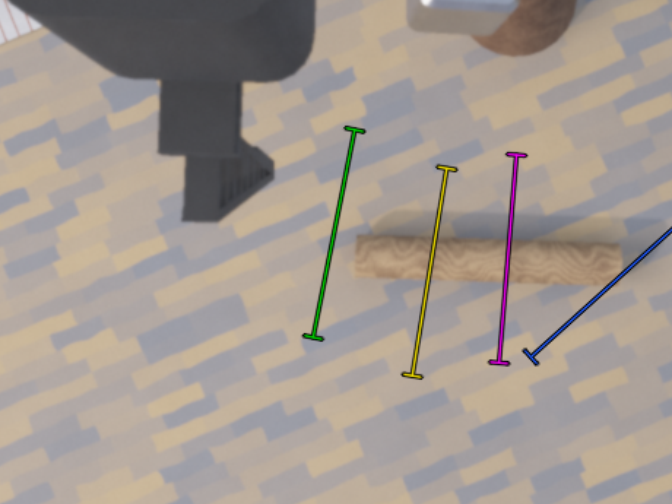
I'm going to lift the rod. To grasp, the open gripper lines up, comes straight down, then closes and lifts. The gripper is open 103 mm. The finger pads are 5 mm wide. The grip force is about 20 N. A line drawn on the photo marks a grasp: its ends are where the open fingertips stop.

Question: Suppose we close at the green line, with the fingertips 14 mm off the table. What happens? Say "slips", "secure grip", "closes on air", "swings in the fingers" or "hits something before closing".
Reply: closes on air
